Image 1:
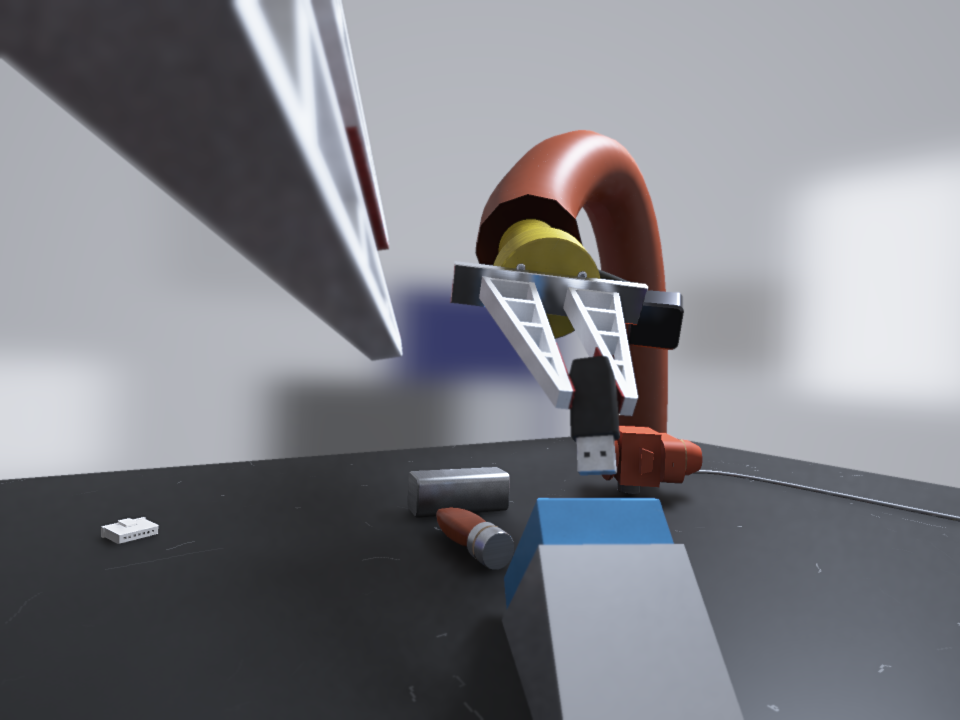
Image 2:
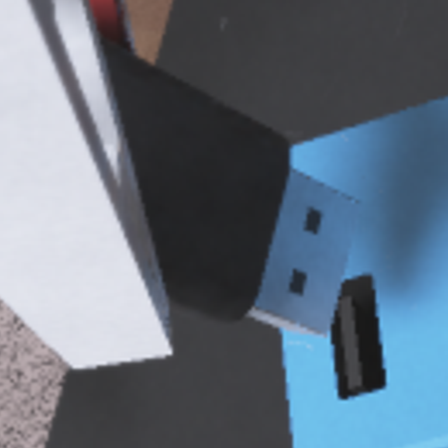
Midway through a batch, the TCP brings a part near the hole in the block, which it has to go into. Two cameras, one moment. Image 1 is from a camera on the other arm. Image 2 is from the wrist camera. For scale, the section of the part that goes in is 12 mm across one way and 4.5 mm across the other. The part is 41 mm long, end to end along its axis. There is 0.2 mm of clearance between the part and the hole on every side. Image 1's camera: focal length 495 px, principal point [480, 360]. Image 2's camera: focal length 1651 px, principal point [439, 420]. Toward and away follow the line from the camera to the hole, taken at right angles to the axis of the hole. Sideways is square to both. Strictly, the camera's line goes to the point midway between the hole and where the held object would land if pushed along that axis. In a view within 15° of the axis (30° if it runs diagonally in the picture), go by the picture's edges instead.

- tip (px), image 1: [597, 473]
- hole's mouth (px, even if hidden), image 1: [607, 509]
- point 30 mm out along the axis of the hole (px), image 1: [587, 427]
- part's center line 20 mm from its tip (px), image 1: [594, 416]
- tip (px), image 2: [327, 268]
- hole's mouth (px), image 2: [355, 335]
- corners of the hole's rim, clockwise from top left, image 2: [324, 285], [372, 271], [387, 388], [338, 401]
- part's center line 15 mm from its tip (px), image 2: [211, 216]
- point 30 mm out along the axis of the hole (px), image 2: [213, 182]
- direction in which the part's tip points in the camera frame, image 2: [0.56, 0.20, 0.81]
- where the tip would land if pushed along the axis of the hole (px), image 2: [385, 334]
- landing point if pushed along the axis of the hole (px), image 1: [607, 513]
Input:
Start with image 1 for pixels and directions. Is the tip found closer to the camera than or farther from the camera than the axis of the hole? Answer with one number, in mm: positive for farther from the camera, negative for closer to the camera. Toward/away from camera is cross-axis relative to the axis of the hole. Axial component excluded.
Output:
3.0
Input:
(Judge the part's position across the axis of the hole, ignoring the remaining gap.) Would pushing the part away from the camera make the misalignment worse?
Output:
Yes
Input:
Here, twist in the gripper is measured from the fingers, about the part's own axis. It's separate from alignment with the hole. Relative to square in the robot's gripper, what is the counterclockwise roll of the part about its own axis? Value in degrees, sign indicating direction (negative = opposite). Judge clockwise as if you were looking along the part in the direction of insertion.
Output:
-28.1
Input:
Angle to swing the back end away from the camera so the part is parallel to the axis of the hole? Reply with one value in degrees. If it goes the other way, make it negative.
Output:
12.6
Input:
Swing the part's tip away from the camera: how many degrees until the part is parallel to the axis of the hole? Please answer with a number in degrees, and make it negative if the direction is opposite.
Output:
-12.6
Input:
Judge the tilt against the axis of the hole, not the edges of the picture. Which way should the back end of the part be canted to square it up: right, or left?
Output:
It should be canted left.
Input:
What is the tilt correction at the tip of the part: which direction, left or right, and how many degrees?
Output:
Right, 10.5°
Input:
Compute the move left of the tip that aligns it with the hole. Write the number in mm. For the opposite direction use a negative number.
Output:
-0.5
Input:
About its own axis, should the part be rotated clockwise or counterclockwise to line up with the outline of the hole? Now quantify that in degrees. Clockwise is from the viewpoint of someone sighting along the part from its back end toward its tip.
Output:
27.9° counterclockwise
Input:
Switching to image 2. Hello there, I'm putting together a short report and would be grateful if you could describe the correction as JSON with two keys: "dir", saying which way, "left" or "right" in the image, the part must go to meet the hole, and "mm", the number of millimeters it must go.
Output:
{"dir": "left", "mm": 2.2}
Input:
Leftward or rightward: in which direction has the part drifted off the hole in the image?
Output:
Rightward
